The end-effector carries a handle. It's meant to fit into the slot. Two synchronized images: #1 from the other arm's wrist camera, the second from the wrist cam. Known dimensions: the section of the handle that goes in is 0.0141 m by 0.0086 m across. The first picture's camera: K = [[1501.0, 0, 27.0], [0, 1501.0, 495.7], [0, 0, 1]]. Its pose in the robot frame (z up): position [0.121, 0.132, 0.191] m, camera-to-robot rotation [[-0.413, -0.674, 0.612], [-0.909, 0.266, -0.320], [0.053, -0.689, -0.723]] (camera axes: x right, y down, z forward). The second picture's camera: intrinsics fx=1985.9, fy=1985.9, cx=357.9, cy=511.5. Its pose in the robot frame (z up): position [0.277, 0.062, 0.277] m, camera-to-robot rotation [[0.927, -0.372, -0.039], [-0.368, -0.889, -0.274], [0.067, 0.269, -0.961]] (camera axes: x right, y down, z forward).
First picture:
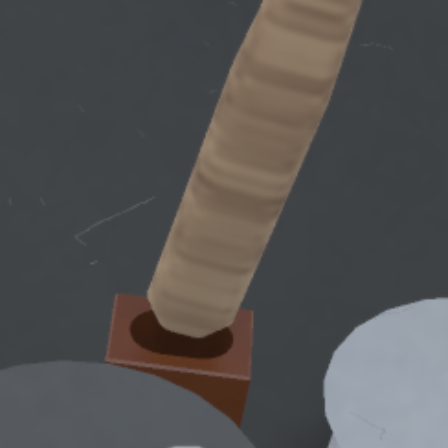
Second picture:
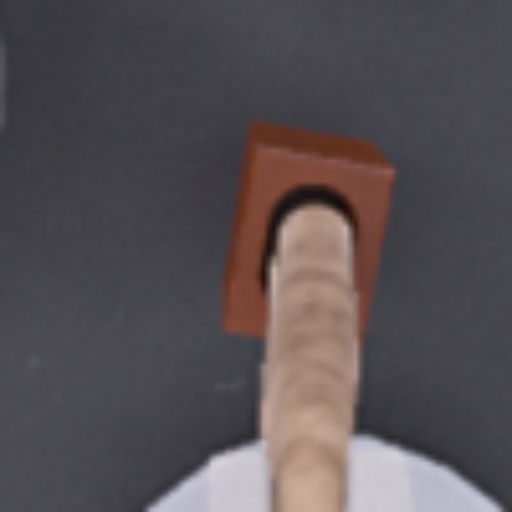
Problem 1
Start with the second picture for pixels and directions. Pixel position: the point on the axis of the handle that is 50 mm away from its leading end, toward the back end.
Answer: (309, 413)

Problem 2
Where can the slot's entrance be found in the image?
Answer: (308, 251)

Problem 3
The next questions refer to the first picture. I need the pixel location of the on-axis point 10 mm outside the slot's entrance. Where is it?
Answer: (189, 283)

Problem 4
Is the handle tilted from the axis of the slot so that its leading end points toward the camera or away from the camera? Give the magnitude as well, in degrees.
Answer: away, 0.5°

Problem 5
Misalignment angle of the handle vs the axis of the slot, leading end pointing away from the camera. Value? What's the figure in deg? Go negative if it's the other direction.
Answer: 0.5

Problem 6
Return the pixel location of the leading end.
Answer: (183, 323)

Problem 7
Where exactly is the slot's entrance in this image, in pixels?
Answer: (181, 333)

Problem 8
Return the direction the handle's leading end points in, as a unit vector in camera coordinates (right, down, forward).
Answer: [-0.22, 0.64, 0.73]

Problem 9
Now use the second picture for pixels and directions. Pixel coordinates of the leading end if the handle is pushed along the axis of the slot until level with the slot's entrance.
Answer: (310, 252)

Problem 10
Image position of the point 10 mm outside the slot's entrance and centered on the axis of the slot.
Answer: (312, 264)

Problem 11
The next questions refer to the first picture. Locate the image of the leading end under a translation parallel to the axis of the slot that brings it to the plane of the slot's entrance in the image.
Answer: (181, 333)

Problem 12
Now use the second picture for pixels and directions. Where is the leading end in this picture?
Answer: (310, 254)

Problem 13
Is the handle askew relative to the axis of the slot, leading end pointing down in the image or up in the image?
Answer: up

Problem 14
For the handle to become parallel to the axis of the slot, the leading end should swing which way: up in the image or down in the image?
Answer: down
